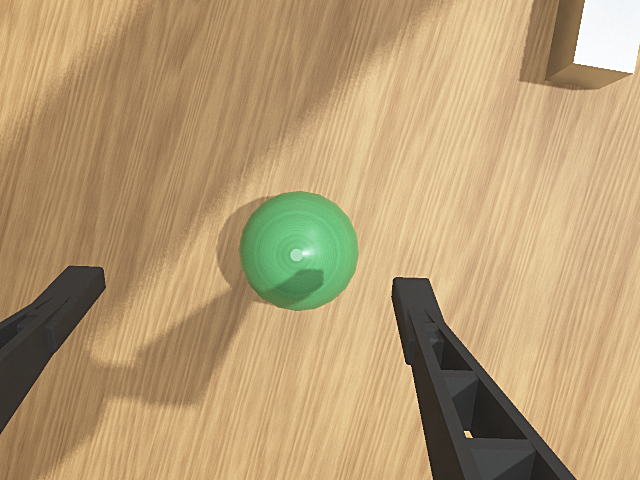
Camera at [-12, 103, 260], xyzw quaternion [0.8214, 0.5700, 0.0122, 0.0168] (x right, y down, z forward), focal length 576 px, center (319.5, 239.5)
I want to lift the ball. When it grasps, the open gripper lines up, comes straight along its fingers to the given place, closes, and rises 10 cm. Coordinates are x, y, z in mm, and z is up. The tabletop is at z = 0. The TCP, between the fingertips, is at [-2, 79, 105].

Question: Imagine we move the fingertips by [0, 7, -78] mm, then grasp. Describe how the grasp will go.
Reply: It's held firmly, and lifts cleanly.
